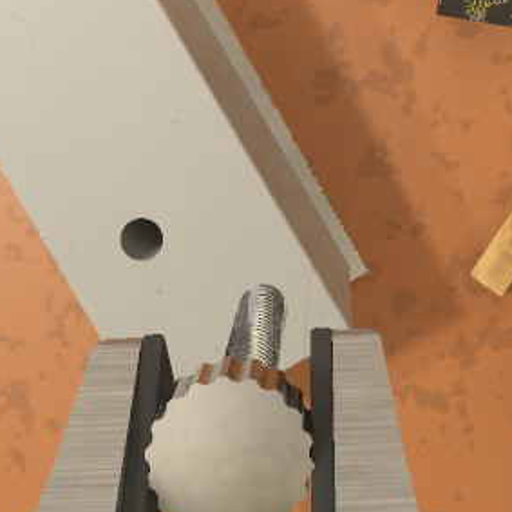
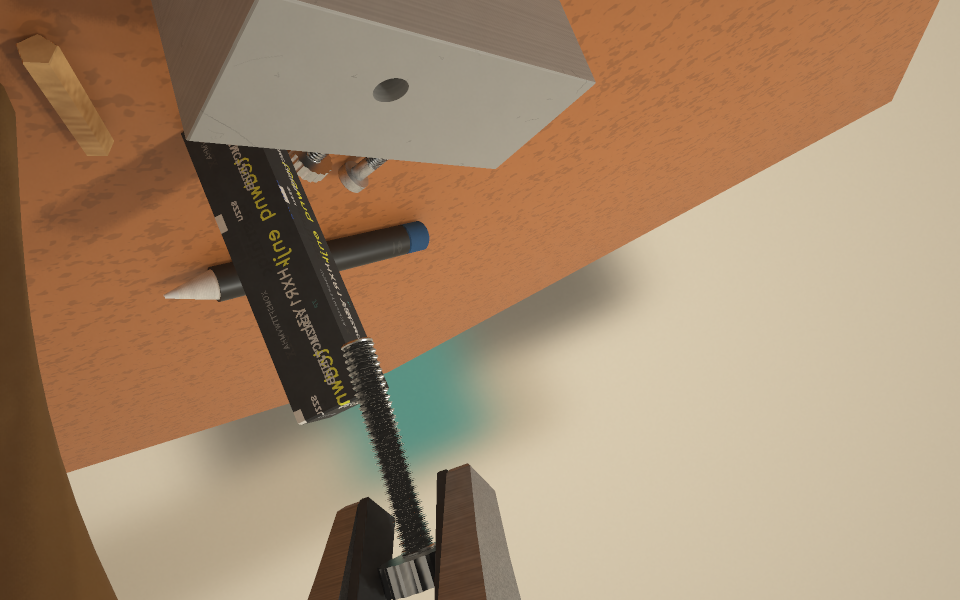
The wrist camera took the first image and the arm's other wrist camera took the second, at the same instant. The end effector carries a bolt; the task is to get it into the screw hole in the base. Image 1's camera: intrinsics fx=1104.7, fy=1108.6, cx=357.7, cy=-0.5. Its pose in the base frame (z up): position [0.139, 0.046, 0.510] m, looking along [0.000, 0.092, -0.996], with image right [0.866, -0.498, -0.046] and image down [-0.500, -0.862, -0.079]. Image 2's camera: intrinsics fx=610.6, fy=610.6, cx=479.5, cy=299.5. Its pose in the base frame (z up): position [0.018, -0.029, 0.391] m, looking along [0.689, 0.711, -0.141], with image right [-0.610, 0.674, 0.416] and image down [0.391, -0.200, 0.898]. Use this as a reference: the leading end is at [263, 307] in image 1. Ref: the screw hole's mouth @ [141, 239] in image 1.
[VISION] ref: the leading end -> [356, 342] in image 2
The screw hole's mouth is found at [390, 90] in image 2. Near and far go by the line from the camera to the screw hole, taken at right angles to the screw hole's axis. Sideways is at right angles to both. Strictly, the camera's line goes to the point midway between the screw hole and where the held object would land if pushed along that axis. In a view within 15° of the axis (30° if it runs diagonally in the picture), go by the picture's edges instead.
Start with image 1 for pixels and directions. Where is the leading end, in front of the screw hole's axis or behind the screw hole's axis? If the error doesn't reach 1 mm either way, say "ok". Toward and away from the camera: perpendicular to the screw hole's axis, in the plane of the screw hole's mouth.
In front
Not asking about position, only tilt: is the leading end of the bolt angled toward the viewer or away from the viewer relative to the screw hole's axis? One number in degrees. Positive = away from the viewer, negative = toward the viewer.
0.0
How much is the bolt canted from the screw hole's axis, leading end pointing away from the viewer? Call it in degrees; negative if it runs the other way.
0.0
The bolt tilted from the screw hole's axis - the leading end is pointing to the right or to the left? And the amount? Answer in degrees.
0.0 degrees
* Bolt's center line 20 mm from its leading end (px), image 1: [250, 366]
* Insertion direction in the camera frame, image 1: [-0.02, -0.03, 1.00]
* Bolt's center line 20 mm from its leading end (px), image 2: [389, 451]
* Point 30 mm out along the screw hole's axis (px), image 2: [441, 236]
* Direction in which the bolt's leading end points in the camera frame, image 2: [-0.33, -0.92, 0.23]
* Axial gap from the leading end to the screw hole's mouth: 40.8 mm
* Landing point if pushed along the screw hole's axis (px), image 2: [298, 147]
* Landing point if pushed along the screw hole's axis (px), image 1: [280, 227]
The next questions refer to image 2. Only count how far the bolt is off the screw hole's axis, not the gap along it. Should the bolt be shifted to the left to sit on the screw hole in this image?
No
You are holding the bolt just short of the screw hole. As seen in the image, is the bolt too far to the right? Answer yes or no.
No
